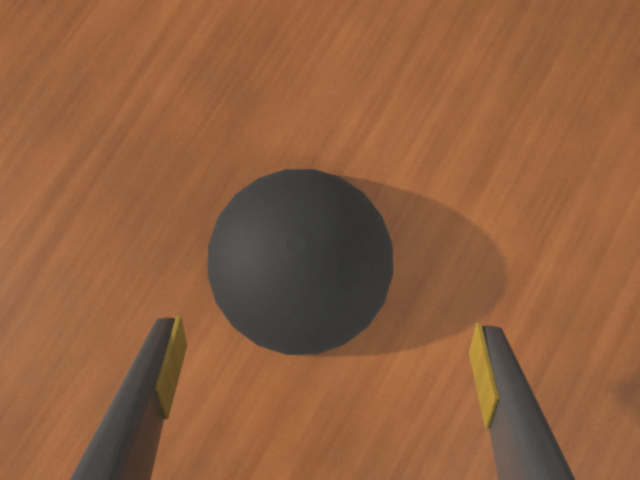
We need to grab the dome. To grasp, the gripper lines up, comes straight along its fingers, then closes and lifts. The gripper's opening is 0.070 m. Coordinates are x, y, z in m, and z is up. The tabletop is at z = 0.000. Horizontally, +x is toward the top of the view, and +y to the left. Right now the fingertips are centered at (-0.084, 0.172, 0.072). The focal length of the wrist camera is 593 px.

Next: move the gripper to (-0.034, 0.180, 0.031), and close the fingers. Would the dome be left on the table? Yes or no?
Yes

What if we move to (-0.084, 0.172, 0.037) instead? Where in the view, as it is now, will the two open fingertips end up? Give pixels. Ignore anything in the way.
(212, 337) and (444, 343)

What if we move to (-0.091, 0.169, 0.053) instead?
(211, 359) and (468, 366)

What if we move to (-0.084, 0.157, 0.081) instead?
(241, 329) and (547, 336)

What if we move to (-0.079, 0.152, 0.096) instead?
(255, 302) and (598, 311)
